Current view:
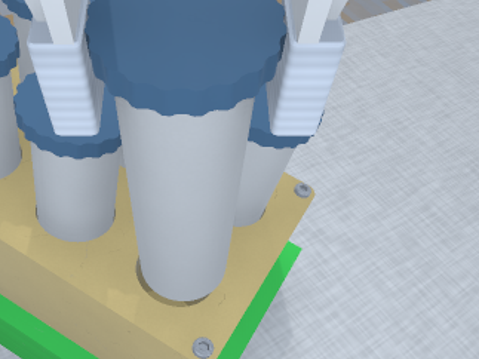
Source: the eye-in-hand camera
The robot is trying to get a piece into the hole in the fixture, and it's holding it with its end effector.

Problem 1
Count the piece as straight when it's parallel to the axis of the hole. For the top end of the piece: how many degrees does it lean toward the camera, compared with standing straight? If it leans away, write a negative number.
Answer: +8°
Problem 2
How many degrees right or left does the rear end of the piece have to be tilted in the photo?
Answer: 9° right.
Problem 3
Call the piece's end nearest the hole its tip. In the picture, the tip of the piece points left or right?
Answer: right
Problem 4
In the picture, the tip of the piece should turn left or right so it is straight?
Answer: left
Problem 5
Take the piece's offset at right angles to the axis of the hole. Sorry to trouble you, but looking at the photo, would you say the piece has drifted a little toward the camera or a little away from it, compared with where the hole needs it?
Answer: toward
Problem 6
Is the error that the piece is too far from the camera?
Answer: No
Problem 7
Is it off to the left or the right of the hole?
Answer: right
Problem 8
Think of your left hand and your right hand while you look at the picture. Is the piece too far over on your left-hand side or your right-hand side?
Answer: It's too far over on the right-hand side.
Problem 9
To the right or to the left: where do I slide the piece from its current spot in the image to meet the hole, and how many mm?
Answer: To the left, 1 mm
